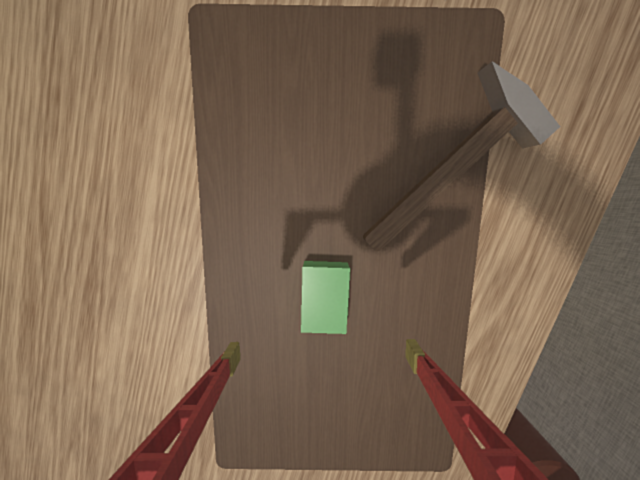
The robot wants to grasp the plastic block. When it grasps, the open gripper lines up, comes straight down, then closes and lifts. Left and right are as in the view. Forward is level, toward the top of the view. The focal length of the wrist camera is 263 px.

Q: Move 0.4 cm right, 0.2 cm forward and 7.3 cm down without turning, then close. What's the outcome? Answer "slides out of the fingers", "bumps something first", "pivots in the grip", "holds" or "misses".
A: misses

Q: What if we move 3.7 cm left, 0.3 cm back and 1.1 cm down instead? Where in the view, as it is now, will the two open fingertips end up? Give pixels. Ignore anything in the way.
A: (192, 345) and (347, 343)

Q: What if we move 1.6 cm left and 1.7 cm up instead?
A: (204, 367) and (387, 364)
